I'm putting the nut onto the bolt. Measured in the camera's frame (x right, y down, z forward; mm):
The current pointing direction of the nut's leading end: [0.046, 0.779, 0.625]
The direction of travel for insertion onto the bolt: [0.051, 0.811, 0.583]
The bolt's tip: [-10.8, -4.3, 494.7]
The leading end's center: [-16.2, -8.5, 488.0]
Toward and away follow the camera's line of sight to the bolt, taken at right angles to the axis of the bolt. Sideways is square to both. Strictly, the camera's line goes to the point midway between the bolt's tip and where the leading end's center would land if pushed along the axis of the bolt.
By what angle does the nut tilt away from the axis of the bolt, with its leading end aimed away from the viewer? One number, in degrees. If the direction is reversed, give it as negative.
3
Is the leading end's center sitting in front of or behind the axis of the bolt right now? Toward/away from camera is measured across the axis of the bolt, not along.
in front
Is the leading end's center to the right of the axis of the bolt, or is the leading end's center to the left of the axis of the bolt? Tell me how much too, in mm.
left, 5.2 mm
